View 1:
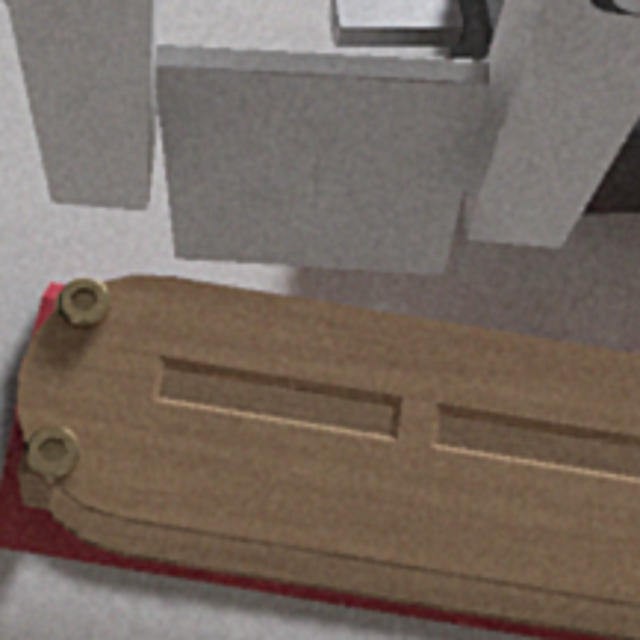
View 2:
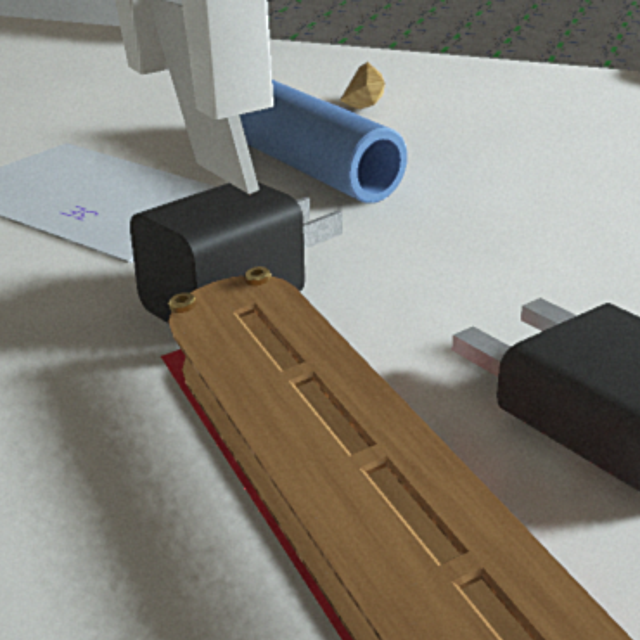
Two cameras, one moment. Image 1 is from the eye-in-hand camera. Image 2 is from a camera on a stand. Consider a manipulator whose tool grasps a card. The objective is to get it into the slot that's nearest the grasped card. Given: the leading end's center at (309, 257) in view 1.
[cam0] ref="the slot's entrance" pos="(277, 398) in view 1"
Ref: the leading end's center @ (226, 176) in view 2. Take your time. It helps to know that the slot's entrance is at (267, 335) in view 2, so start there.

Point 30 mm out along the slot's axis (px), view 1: (306, 277)
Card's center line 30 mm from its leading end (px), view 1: (320, 78)
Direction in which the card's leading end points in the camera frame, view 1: [0.01, 0.35, 0.94]
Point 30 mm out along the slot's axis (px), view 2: (238, 204)
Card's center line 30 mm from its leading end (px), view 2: (179, 12)
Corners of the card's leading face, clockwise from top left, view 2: (197, 164), (206, 160), (259, 190), (249, 194)
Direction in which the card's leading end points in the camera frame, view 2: [0.20, 0.81, 0.55]
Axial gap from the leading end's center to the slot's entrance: 36 mm
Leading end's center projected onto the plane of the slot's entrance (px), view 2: (262, 336)
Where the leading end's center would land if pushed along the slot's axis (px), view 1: (274, 406)
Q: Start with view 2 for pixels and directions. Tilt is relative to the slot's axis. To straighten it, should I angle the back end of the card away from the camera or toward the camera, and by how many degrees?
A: Toward the camera, 3.5 degrees
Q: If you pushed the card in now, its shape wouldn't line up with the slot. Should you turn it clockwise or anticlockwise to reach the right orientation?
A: Turn it clockwise.
